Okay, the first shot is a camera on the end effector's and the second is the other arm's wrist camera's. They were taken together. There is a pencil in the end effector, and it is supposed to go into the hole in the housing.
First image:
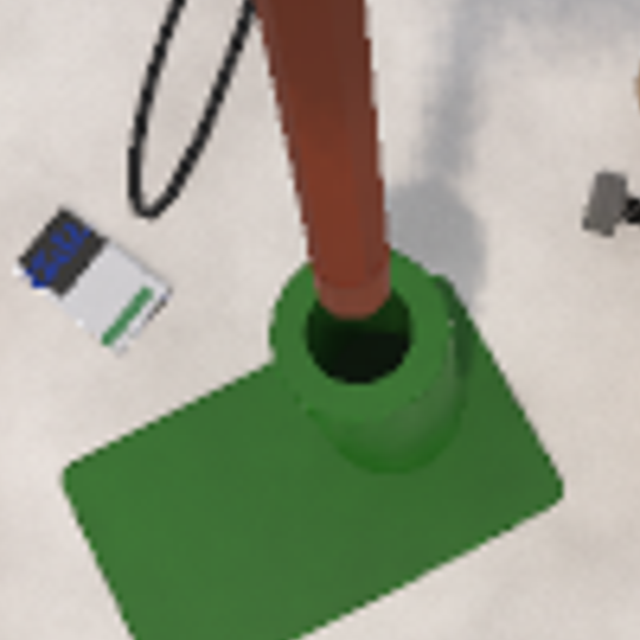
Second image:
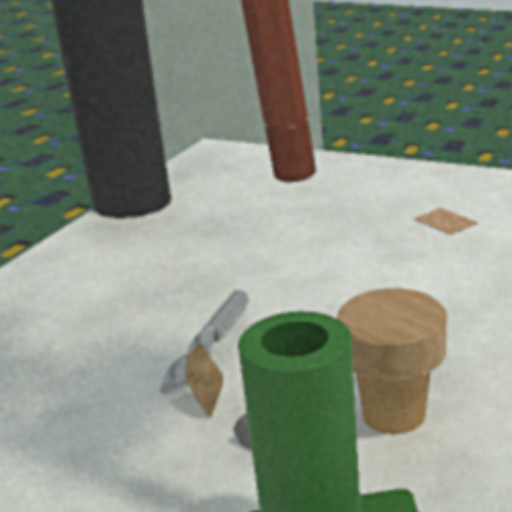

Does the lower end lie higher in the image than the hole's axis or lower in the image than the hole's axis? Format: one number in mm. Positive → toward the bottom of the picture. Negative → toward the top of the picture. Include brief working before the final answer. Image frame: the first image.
Lower end at [353, 284], hole at [358, 331]
Gap along the axis ≈ 45.4 mm
Pushed straight in, it lands at [379, 346]
Its miss has a component of 16.2 px toward the bottom of the picture
Scale that way ≈ 5.79 px/mm
Offset = 16.2 / 5.79 = 2.8 mm
So: 2.8
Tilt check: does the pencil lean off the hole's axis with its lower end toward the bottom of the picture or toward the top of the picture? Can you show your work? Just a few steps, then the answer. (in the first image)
Lower end at [353, 284]
50 mm back along its center line: [329, 129]
If it were straight, that would be at [310, 178]
The difference has a component of 48.9 px toward the top of the picture
At about 8.57 px/mm, that's 48.9 / 8.57 = 5.7 mm
Its top leans asin(5.7 / 50) = 7° that way, so its lower end points toward the bottom of the picture
So: down
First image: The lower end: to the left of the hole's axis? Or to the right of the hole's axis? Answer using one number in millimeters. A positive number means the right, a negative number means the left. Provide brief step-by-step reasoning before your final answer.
Lower end at [353, 284], hole at [358, 331]
Gap along the axis ≈ 45.4 mm
Pushed straight in, it lands at [379, 346]
Its miss has a component of 19.9 px to the right
Scale that way ≈ 5.93 px/mm
Offset = 19.9 / 5.93 = 3.4 mm
So: 3.4
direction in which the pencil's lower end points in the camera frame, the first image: [0.13, 0.50, 0.86]
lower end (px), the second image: [296, 177]
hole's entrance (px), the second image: [294, 338]
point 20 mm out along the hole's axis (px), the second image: [288, 273]
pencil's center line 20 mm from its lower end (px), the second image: [281, 96]
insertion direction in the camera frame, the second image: [0.01, 0.87, 0.50]
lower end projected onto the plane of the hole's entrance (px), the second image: [308, 333]
